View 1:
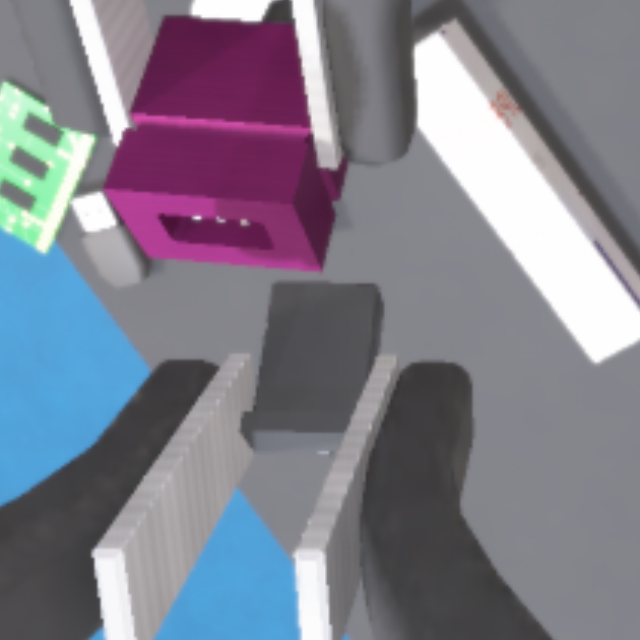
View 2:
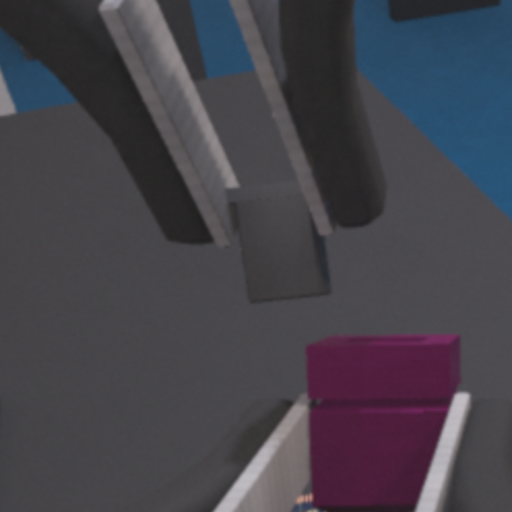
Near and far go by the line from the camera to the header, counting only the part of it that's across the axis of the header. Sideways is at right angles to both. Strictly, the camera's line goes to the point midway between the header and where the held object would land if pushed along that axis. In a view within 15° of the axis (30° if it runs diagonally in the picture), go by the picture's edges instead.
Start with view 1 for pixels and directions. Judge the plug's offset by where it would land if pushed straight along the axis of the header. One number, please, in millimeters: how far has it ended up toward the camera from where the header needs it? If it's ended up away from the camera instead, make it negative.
+5.0 mm
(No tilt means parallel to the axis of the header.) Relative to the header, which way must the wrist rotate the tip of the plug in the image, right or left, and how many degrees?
Right, 5.4 degrees
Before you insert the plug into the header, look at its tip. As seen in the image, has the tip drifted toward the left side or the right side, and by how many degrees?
The left side, 5.4 degrees
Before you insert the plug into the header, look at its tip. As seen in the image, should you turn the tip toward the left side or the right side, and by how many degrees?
The right side, 5.4 degrees
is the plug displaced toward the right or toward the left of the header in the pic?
toward the right
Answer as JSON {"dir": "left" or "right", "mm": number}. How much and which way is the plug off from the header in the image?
{"dir": "right", "mm": 12.3}
